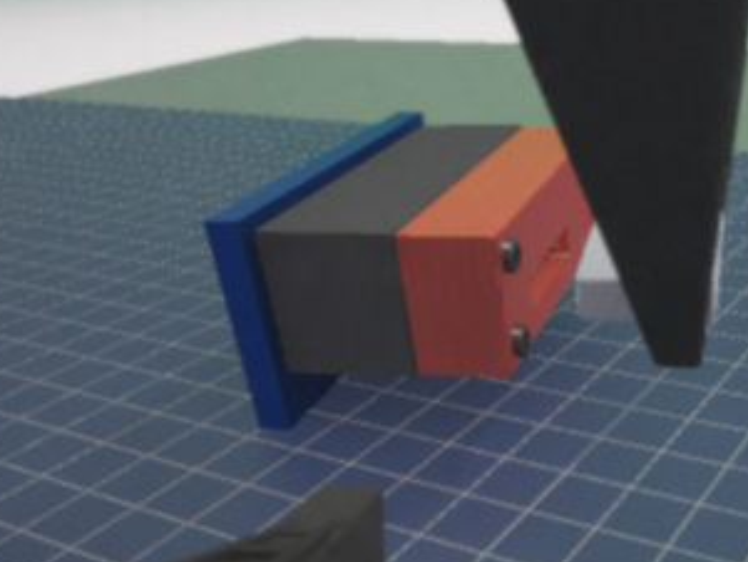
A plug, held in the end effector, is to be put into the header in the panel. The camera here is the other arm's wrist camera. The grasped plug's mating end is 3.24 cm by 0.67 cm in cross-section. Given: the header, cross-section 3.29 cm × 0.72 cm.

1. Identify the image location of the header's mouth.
(551, 265)
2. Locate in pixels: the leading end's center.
(593, 248)
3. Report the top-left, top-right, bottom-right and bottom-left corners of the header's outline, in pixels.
(567, 225), (569, 255), (533, 309), (529, 276)
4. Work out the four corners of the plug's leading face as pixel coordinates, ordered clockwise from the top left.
(605, 186), (608, 224), (578, 321), (574, 279)
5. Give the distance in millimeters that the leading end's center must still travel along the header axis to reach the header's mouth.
23.7 mm
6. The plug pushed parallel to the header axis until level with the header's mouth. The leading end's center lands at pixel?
(446, 246)
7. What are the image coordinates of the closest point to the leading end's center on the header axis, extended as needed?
(656, 267)
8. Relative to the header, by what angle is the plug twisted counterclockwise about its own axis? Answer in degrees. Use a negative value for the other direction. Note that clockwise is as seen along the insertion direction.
7
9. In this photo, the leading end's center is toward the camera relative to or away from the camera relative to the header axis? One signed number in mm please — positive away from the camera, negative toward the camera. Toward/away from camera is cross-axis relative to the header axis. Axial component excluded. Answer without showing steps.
-62.7
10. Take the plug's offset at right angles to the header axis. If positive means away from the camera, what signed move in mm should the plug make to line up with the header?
+62.7 mm
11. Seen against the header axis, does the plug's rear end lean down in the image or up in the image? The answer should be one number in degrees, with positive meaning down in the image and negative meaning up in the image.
-1
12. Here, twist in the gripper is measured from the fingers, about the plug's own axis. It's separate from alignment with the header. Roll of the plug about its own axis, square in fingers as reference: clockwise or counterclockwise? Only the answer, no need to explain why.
Clockwise
